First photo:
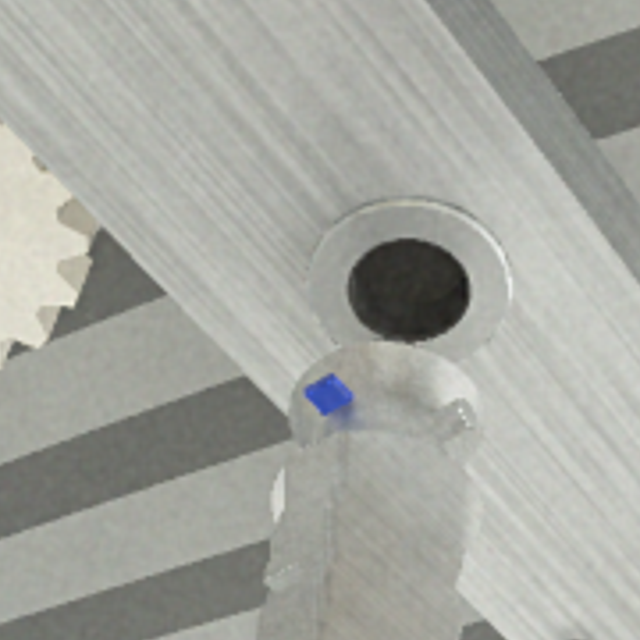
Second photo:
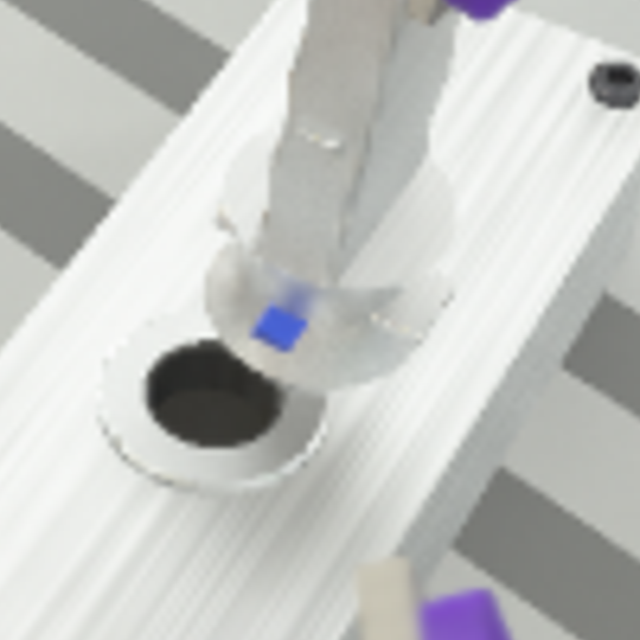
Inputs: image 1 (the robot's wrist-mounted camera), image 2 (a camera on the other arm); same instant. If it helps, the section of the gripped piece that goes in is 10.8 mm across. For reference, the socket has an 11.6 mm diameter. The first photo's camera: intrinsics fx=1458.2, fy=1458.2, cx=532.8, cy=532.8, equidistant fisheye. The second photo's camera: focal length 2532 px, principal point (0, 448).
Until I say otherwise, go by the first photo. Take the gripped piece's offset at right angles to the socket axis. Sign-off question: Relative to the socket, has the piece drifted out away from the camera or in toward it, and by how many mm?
Out away from the camera, 7.7 mm
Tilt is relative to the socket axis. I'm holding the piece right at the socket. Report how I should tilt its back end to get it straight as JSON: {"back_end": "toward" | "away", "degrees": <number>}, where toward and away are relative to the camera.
{"back_end": "toward", "degrees": 3.1}
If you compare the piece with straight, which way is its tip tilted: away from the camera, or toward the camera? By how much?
Toward the camera, 3.1 degrees
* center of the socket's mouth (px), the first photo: (408, 291)
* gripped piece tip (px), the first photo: (391, 378)
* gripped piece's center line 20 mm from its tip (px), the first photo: (375, 517)
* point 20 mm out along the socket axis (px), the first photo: (400, 412)
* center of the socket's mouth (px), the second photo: (213, 393)
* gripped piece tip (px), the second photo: (303, 348)
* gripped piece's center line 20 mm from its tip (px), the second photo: (342, 192)
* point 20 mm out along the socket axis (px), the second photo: (232, 241)
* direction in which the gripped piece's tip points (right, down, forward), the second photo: [-0.07, 0.61, 0.79]
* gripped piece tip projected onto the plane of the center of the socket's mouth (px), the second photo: (297, 381)
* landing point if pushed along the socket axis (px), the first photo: (393, 352)
